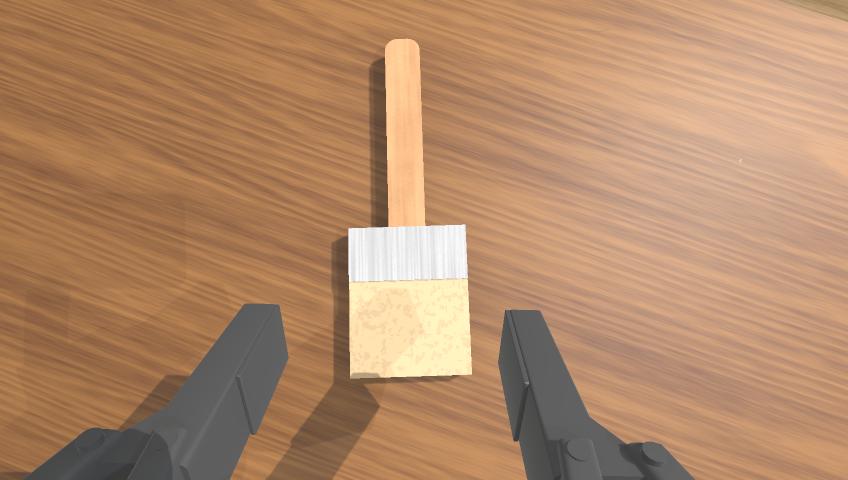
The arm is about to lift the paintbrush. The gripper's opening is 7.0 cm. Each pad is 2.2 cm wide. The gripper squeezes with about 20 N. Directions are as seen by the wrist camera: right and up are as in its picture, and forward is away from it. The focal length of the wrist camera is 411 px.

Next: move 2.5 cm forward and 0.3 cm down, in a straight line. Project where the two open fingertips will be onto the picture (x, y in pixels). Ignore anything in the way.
[306, 326] and [489, 330]

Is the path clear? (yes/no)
yes
